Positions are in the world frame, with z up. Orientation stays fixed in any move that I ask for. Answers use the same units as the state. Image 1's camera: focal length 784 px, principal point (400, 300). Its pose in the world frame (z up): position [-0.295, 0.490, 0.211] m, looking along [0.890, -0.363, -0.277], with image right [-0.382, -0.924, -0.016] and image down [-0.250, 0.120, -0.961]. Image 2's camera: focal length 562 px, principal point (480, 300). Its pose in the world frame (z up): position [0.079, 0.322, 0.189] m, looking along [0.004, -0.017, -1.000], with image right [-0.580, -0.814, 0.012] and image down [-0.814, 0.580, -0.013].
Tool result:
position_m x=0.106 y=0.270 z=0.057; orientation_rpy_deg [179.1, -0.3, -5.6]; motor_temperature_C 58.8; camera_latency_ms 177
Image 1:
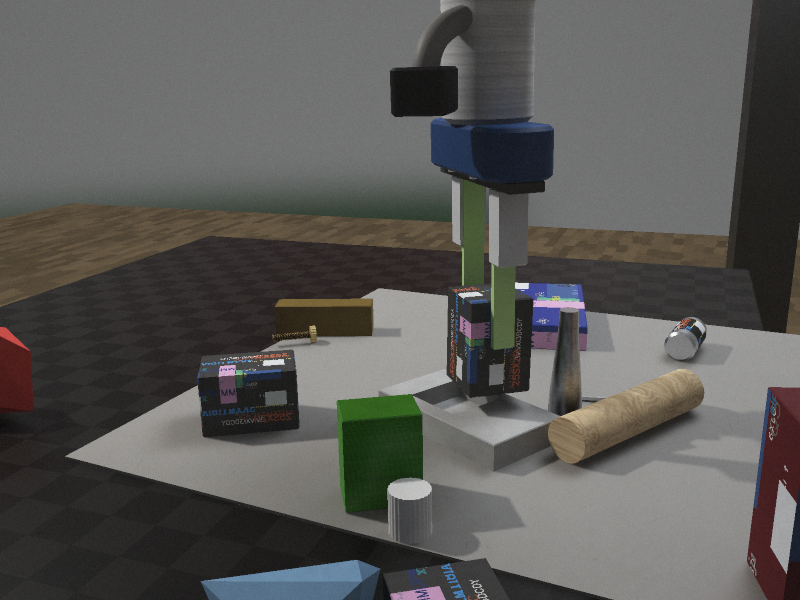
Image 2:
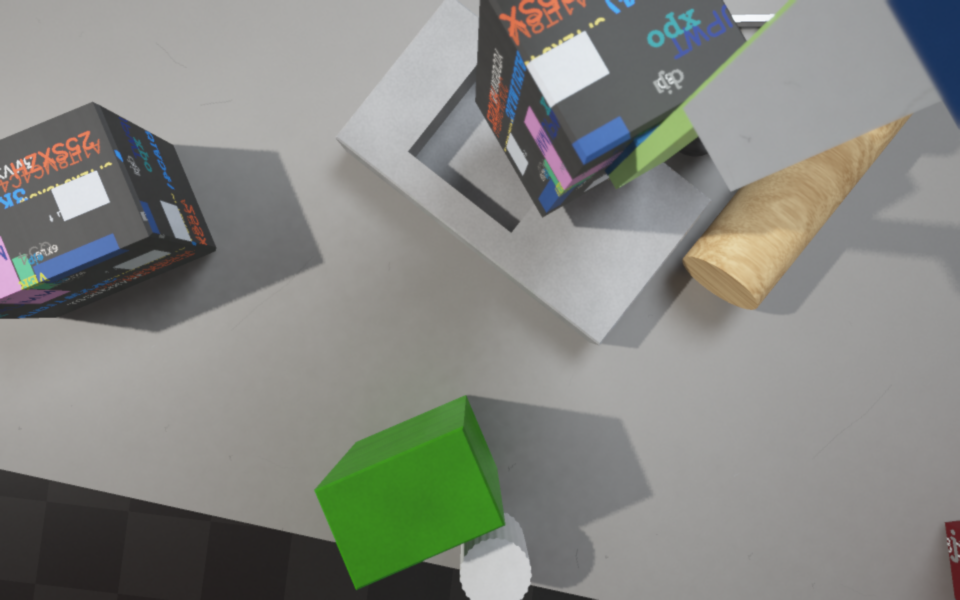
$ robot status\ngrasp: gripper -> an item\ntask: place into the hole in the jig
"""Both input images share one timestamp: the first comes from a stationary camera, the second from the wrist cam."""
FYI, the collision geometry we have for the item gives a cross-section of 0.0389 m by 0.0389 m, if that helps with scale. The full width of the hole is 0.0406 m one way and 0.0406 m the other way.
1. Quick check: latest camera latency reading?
177 ms

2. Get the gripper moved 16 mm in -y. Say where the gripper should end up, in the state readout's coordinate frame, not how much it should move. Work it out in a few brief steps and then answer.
Now at x=0.106 y=0.270 z=0.057
Move by x=0.000 y=-0.016 z=0.000
x: 0.106 + 0.000 = 0.106
y: 0.270 - 0.016 = 0.254
z: 0.057 + 0.000 = 0.057
So: x=0.106 y=0.254 z=0.057
